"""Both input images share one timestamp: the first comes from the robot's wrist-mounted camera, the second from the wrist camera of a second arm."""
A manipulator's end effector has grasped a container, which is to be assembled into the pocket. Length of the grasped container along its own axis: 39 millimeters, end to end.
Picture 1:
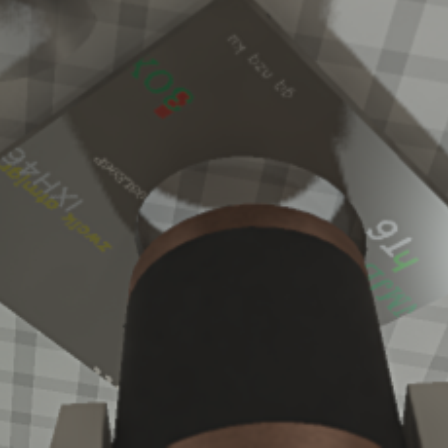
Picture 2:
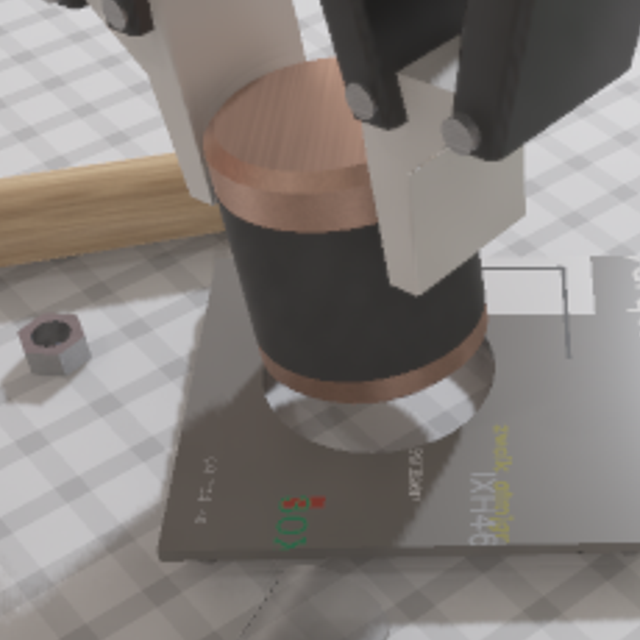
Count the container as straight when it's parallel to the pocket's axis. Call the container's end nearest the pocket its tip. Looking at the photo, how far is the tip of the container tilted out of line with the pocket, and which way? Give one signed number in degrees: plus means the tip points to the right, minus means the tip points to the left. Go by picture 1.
-7°
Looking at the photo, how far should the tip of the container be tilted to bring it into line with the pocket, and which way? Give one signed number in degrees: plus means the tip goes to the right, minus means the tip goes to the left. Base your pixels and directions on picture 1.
7°
